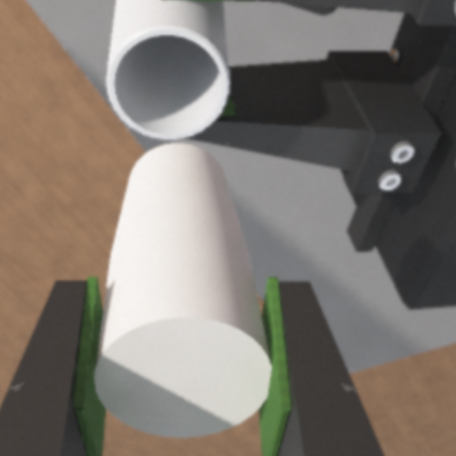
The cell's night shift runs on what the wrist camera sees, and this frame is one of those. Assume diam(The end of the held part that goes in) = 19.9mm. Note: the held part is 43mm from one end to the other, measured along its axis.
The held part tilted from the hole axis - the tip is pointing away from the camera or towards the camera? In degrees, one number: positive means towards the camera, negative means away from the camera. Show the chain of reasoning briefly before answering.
If it were straight, the held part would be seen about 40° from end-on
It's seen about 31° from end-on
Its back end leans 40 - 31 = 9° towards the camera, so its tip points away from the camera
=> -9
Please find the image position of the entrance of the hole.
[168, 88]
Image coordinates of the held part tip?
[177, 189]
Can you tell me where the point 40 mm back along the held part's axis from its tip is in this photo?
[183, 363]
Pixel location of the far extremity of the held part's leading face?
[177, 229]
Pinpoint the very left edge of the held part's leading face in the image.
[129, 188]
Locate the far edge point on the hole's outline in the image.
[167, 134]
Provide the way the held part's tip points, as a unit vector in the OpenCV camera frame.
[-0.03, -0.72, 0.70]
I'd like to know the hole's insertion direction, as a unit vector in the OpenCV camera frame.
[0.00, -0.81, 0.58]
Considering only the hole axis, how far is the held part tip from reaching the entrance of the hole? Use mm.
29.4 mm
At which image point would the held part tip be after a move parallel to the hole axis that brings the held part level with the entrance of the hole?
[178, 88]
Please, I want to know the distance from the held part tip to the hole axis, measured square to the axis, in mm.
2.1 mm
